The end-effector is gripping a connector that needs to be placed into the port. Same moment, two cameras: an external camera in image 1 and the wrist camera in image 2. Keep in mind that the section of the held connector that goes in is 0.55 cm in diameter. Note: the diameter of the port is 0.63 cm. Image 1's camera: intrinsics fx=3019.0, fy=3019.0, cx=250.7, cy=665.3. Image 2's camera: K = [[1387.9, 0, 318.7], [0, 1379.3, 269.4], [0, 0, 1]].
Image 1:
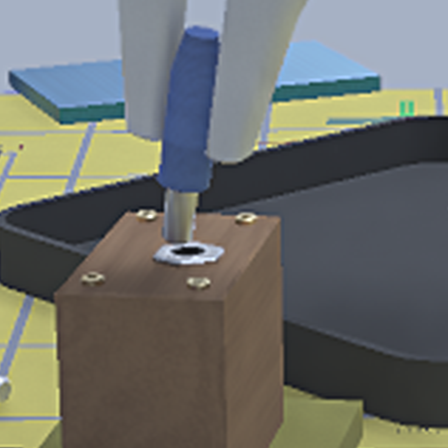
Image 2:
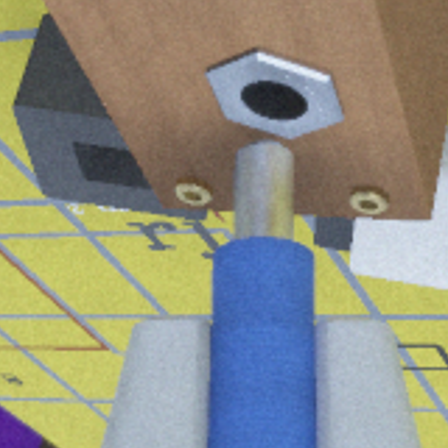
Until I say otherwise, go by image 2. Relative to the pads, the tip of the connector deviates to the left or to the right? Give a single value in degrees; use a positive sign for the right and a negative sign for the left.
0

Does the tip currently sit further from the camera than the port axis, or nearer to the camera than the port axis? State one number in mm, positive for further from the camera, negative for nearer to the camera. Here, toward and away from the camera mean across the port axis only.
4.0

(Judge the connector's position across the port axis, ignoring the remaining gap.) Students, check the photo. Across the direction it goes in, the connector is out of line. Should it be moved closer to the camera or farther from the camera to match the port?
Closer

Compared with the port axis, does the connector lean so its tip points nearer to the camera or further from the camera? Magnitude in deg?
1 degree nearer

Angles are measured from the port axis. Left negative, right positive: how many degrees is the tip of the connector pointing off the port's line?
-11°

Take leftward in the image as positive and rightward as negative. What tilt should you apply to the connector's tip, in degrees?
-11°
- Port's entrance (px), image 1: (188, 251)
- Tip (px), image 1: (176, 241)
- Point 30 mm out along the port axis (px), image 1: (183, 84)
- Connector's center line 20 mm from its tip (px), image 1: (189, 133)
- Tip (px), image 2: (264, 150)
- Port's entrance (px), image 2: (274, 100)
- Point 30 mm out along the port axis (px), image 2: (204, 404)
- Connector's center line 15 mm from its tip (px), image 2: (263, 299)
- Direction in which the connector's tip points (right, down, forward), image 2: [-0.01, -0.91, 0.41]
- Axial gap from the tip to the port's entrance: 3.0 mm
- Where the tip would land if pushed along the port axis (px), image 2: (270, 123)
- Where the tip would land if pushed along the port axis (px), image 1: (176, 257)

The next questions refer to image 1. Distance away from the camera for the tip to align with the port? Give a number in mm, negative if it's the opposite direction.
3.4

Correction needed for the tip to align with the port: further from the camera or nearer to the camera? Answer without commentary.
Further
